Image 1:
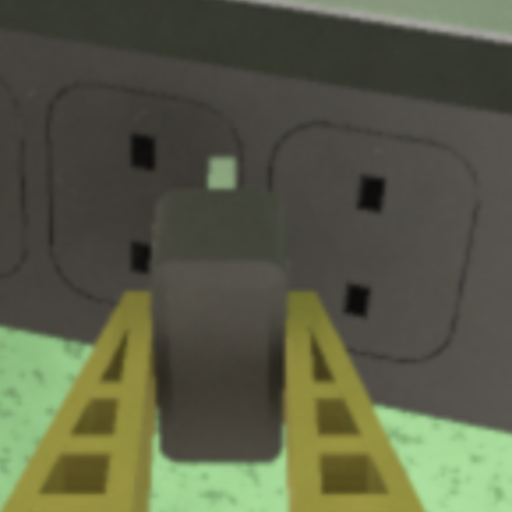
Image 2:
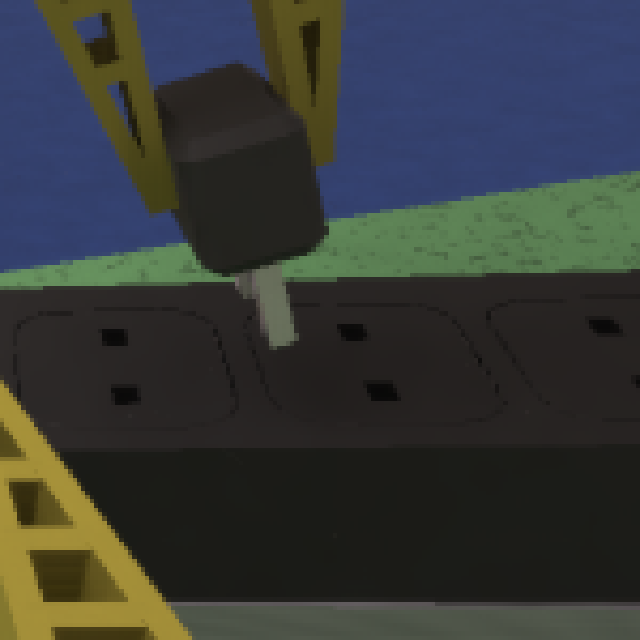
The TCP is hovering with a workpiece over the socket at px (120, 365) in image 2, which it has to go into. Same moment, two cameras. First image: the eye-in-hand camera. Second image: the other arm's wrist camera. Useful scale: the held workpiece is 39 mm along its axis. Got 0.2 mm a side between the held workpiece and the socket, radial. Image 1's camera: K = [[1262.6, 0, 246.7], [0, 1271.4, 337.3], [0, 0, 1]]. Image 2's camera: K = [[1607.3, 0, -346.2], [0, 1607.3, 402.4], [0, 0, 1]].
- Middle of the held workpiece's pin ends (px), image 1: (223, 228)
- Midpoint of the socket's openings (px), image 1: (363, 248)
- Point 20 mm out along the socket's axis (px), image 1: (341, 310)
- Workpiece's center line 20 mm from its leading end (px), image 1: (221, 301)
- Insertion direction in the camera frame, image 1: [0.25, -0.56, 0.79]
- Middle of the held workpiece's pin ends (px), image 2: (265, 315)
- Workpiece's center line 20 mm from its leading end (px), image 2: (240, 206)
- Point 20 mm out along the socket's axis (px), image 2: (123, 261)
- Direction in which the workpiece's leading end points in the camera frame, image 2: [0.34, 0.87, 0.36]
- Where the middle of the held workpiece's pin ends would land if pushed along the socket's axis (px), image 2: (260, 379)
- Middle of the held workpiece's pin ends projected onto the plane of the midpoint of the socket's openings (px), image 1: (241, 194)
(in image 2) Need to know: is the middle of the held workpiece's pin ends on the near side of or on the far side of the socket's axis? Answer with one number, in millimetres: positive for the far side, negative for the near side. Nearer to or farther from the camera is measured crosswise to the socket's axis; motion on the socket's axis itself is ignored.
-2.9
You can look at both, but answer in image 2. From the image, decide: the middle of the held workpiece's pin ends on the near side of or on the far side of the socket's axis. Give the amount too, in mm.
2.9 mm to the near side
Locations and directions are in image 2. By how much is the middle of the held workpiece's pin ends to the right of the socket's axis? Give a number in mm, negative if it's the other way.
23.3
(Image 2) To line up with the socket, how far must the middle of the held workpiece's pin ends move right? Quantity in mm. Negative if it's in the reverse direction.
-23.3
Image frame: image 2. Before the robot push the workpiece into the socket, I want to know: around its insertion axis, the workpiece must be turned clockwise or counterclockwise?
Clockwise
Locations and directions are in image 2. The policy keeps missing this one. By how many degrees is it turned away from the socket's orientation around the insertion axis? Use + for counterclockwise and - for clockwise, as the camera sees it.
3°
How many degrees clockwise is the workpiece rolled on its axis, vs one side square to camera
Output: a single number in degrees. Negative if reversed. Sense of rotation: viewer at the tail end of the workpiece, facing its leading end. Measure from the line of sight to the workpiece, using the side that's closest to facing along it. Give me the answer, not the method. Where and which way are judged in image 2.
-7
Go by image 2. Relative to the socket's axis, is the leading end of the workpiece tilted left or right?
Right
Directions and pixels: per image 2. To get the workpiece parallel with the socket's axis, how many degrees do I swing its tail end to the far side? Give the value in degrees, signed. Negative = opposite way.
-1
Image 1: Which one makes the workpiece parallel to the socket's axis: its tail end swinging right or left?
Left
